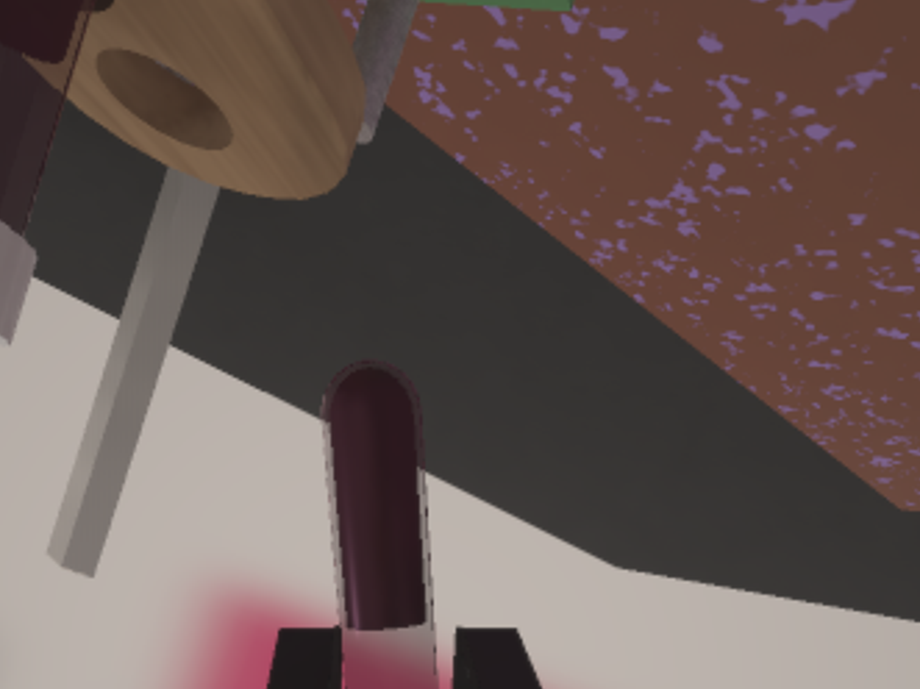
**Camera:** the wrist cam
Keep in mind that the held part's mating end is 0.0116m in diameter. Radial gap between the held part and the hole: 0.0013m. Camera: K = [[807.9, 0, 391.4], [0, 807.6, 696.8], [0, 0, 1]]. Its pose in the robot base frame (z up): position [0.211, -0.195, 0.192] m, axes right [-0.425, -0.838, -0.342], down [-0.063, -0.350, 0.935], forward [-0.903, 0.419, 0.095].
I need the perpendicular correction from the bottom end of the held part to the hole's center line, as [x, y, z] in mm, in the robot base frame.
[18.3, 21.5, 0.0]
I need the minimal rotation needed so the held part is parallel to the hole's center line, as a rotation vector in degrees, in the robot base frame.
[-18, 17, 0]
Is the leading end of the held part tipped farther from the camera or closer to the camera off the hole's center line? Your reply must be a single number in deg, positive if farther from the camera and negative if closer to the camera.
0
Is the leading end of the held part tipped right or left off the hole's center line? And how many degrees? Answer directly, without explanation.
Left, 25°
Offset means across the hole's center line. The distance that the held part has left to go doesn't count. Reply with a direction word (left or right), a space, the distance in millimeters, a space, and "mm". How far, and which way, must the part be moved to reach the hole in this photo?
left 28.2 mm
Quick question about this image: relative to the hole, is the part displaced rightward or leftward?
It's displaced rightward.
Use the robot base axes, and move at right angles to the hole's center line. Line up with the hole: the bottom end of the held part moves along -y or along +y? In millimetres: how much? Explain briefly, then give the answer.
Move right ≈ -28.2 mm, along [-0.68, -0.74, 0.00]
Move farther from the camera ≈ 1.1 mm, along [-0.74, 0.68, 0.00]
y: -28.2 × -0.74 + 1.1 × 0.68 = 21.6 mm
Answer: +y, 21.6 mm
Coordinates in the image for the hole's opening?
[165, 103]
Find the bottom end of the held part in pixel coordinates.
[367, 361]
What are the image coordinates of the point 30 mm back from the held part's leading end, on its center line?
[386, 621]
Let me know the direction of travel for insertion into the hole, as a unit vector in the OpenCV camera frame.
[0.34, -0.93, -0.10]
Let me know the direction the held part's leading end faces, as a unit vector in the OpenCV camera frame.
[-0.07, -0.97, -0.22]
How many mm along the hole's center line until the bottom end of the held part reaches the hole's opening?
15.3 mm
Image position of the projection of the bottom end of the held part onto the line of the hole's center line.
[120, 249]
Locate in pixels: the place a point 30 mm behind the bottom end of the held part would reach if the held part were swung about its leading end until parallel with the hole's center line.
[281, 609]
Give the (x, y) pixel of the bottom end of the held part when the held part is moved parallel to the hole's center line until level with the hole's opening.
[413, 229]
